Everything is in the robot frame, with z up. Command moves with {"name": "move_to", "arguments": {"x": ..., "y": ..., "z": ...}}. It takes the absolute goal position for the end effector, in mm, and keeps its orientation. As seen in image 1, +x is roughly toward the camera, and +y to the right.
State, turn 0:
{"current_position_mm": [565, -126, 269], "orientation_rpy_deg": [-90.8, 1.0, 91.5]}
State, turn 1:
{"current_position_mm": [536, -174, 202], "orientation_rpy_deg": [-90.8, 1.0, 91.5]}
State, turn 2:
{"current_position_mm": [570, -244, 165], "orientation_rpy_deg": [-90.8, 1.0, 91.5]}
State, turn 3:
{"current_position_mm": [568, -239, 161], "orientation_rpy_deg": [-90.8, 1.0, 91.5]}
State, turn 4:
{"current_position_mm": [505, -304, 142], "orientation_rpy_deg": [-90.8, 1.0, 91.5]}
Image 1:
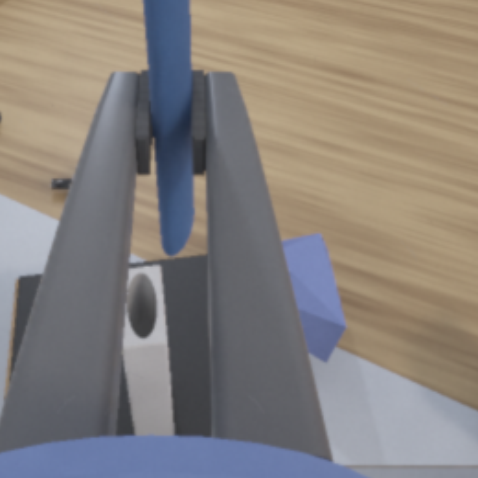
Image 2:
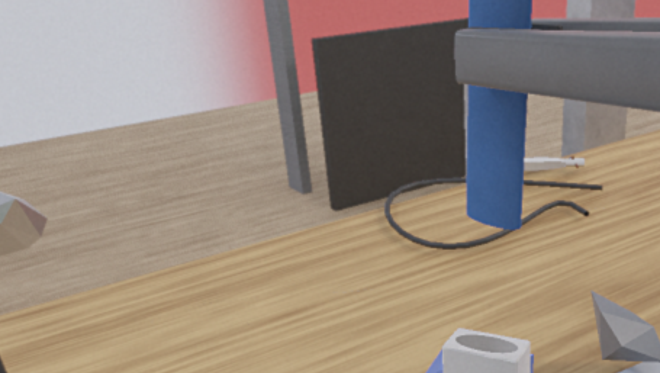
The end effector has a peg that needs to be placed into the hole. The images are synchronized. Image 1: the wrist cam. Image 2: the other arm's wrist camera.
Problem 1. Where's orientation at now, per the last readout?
[-90.8, 1.0, 91.5]
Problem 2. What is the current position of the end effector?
[505, -304, 142]
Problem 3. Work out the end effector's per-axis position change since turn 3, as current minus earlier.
[-63, -65, -19]
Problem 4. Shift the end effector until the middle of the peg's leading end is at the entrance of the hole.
{"name": "move_to", "arguments": {"x": 508, "y": -314, "z": 112}}
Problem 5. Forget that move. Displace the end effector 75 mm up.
{"name": "move_to", "arguments": {"x": 505, "y": -304, "z": 217}}
